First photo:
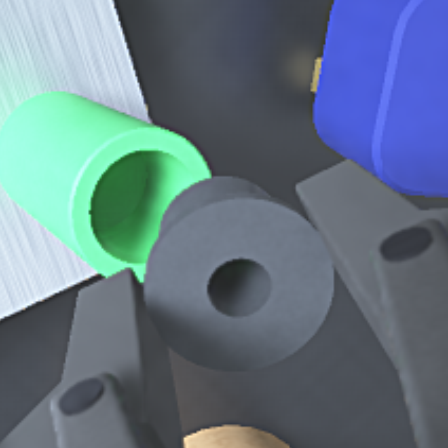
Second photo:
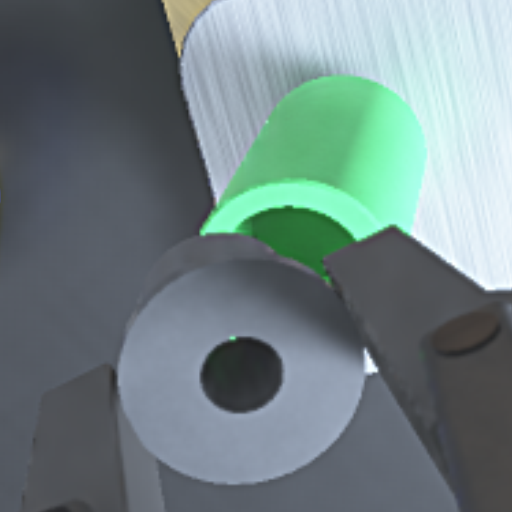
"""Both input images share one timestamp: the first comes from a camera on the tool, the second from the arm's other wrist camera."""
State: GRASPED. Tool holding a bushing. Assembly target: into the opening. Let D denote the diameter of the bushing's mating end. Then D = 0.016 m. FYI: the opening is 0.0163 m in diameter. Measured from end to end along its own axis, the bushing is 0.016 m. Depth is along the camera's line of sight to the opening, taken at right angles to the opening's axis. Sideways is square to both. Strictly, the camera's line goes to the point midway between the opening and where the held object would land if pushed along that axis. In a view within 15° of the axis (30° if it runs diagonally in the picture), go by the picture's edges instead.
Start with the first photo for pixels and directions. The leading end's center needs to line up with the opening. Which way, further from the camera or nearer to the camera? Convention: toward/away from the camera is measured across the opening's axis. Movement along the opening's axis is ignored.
nearer
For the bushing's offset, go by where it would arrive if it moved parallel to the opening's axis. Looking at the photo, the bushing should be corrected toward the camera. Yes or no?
Yes
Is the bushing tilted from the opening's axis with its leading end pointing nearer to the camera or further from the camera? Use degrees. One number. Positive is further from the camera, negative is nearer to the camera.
+14
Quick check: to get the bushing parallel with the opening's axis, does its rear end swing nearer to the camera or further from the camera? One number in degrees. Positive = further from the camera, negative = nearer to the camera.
+14
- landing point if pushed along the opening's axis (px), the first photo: (180,212)
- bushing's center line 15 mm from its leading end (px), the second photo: (240,370)
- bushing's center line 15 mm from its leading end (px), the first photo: (238,284)
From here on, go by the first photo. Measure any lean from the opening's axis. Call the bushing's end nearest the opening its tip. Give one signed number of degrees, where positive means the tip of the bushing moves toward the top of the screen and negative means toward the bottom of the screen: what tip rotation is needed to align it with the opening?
-15
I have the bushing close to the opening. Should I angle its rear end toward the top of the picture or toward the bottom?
Top
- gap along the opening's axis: 12.1 mm
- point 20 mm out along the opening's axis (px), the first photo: (210,247)
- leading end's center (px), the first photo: (220,235)
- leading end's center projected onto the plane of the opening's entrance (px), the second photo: (242,259)
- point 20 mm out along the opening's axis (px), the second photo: (256,365)
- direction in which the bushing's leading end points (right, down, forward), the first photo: [-0.02, -0.37, 0.93]
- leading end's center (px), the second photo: (218,308)
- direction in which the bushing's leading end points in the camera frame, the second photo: [-0.02, -0.37, 0.93]
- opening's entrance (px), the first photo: (144,207)
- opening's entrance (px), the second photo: (292,277)
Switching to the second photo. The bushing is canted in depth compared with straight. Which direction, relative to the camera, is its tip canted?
Away from the camera
